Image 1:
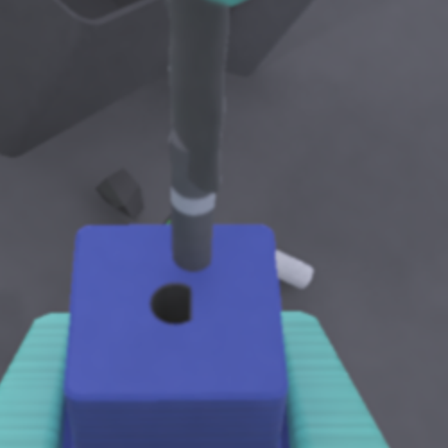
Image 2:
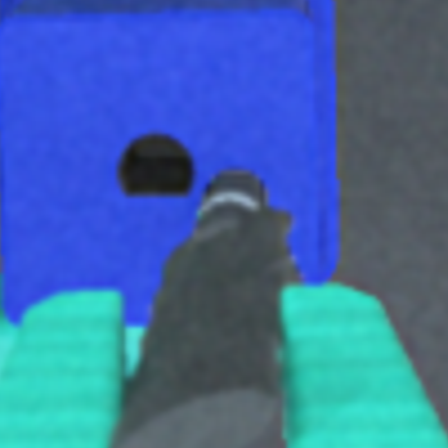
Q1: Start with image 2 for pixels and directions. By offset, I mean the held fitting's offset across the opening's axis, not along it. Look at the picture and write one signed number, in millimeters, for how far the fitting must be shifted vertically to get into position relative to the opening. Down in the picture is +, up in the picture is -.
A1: -1.5 mm
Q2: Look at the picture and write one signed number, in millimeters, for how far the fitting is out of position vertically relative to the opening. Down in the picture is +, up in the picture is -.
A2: +1.5 mm
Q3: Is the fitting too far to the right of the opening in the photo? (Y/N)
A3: Y
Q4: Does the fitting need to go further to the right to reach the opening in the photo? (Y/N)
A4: N
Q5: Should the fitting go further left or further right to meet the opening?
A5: left
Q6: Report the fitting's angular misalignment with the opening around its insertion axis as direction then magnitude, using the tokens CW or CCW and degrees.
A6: CCW 24
